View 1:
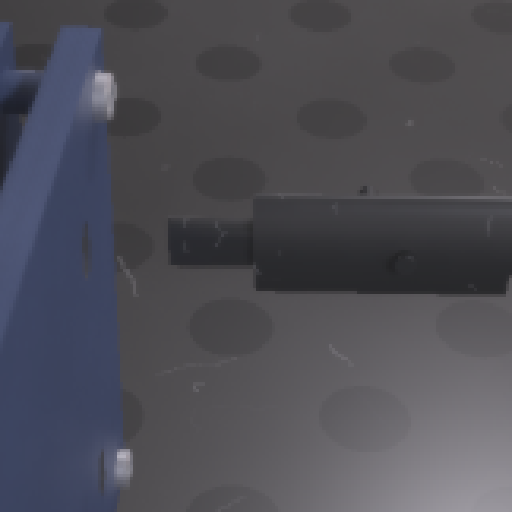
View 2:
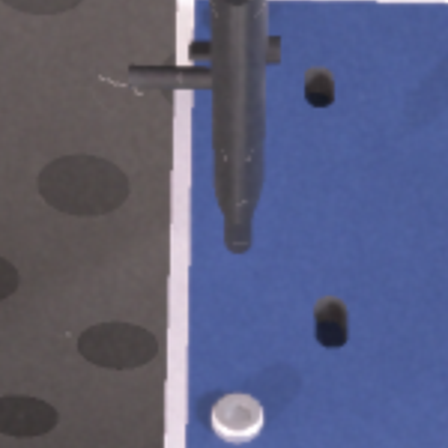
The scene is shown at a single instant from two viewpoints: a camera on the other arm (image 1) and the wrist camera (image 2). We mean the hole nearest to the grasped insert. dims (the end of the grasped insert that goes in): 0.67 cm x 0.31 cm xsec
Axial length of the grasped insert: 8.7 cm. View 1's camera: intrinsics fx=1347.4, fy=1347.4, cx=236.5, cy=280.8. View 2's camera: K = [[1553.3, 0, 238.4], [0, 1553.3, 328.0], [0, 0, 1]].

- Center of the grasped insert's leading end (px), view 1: (169, 241)
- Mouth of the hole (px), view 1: (86, 251)
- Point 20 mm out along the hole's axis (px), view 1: (264, 263)
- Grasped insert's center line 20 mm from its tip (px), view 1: (335, 244)
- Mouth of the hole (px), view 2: (331, 321)
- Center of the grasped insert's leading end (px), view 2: (238, 231)
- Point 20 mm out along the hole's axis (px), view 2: (346, 204)
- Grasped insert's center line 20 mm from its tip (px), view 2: (238, 107)
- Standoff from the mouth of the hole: 0.79 cm
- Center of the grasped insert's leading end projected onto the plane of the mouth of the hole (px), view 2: (236, 275)
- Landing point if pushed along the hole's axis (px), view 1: (104, 236)

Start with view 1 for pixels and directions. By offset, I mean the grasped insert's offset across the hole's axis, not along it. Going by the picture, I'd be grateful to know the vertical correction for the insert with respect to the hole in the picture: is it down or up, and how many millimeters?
Down, 1.8 mm

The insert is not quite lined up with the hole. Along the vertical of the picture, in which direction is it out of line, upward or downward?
Upward

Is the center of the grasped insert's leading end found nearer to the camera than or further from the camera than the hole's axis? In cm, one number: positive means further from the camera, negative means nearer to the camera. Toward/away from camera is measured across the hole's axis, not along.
1.23

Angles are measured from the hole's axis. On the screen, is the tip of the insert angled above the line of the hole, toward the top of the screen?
No

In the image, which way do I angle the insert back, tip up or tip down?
Tip up

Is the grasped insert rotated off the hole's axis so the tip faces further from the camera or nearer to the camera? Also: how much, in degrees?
0°
